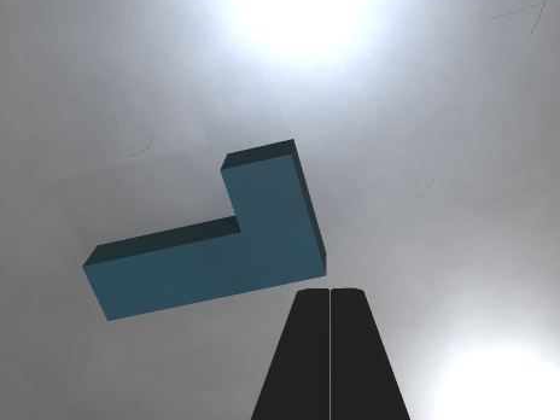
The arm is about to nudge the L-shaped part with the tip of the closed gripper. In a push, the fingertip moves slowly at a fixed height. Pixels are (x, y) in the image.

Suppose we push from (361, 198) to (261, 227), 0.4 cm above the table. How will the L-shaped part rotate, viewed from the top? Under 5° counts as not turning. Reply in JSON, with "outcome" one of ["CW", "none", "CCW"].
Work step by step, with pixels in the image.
In the image, it goes mostly left.
The center of mass is at (221, 243). Projected to the push's height, it's at (223, 239).
The push's line passes through the center of mass.
Pushing left, through the center of mass, slides it with almost no turn.
Answer: {"outcome": "none"}
